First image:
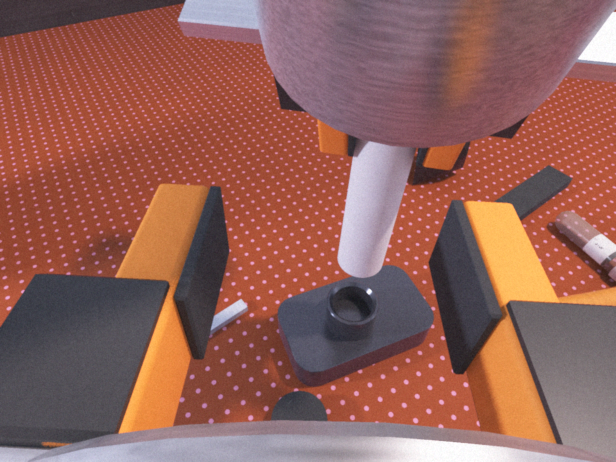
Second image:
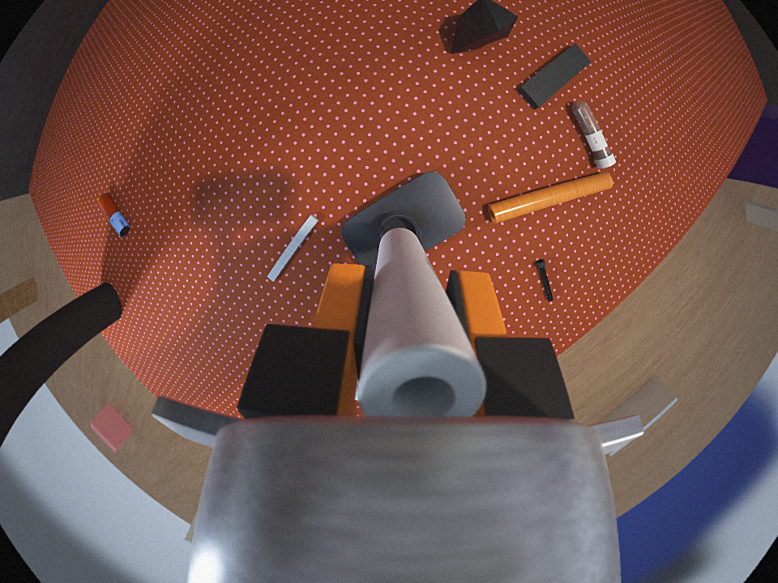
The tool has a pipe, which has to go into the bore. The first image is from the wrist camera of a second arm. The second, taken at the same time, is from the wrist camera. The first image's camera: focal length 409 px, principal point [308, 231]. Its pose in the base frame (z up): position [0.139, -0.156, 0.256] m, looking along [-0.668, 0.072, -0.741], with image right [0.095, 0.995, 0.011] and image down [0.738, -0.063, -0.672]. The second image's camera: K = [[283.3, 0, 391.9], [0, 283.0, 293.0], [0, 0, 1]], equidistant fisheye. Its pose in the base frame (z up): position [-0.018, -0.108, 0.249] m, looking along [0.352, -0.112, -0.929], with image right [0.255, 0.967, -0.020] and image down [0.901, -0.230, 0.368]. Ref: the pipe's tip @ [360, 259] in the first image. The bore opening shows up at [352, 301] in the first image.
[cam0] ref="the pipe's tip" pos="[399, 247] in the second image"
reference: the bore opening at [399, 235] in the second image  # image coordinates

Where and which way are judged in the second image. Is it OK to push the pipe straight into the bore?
Yes. It's lined up and straight, so push it straight in.
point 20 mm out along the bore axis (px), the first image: [356, 281]
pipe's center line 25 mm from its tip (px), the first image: [367, 225]
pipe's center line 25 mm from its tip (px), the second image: [401, 259]
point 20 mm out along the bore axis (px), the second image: [399, 240]
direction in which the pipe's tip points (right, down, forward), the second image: [-0.01, -0.37, 0.93]
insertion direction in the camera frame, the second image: [0.02, -0.37, 0.93]
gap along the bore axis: 0.0393 m
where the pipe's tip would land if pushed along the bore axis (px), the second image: [399, 235]
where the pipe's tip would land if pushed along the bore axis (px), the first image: [352, 301]
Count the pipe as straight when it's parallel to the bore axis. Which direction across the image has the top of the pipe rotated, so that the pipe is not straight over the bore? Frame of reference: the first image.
Right
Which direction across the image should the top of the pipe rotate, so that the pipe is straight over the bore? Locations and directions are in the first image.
Left
